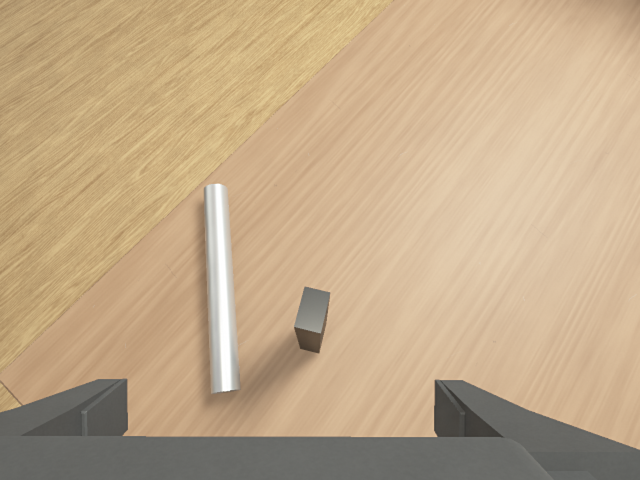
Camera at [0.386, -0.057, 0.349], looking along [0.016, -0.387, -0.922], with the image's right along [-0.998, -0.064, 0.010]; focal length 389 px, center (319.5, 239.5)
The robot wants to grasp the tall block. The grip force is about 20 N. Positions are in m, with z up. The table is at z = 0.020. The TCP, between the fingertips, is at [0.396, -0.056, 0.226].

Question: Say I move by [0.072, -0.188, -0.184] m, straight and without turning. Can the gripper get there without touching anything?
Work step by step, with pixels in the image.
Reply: Path of the gripper's tip: [281, 404] to [240, 175]
Height above the table: 0.206 m to 0.022 m
Nothing is in the way.
Answer: Yes
